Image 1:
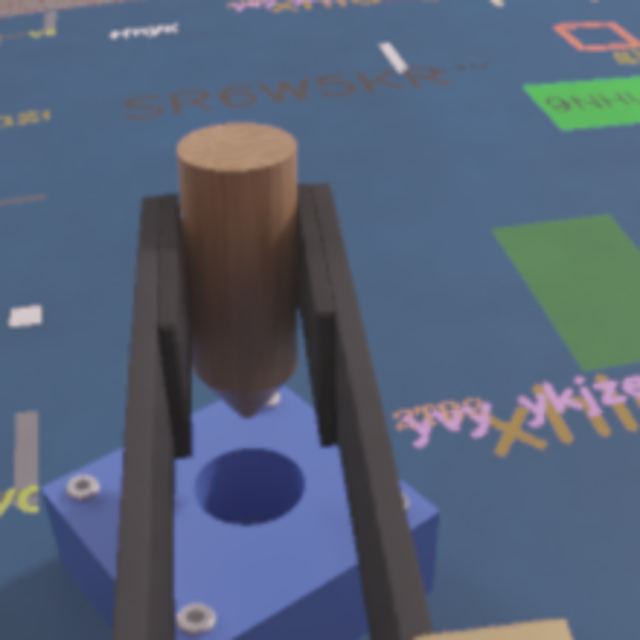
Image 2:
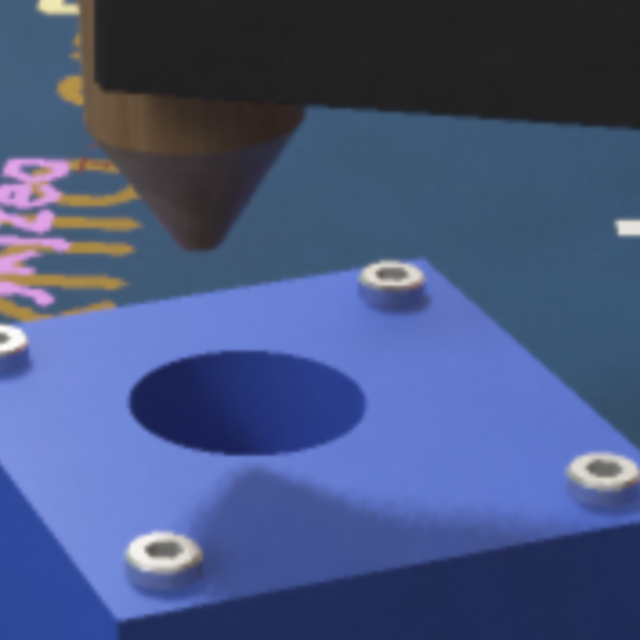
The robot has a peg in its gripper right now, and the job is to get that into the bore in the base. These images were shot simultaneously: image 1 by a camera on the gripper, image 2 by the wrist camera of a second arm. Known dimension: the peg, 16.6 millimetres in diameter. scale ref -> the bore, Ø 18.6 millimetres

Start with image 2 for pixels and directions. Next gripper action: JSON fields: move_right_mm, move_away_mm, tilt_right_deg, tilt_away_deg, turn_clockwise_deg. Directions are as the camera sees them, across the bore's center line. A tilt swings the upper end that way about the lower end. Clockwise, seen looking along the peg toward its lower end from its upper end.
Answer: {"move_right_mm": 3.9, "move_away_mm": -1.4, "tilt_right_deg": 3, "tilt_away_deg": -2, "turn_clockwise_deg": 0}
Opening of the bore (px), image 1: (249, 485)
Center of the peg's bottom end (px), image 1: (247, 412)
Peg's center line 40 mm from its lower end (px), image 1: (238, 187)
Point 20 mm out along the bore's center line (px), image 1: (241, 393)
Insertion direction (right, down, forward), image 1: [0.04, 0.83, 0.55]
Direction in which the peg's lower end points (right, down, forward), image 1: [0.02, 0.86, 0.51]
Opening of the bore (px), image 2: (247, 401)
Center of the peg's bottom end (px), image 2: (199, 243)
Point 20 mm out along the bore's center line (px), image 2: (252, 157)
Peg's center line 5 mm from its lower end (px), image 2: (197, 180)
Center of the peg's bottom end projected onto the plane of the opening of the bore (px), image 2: (198, 393)
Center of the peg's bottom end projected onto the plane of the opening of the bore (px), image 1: (252, 468)

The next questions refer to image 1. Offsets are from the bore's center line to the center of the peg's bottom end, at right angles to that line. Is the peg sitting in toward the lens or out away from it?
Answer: out
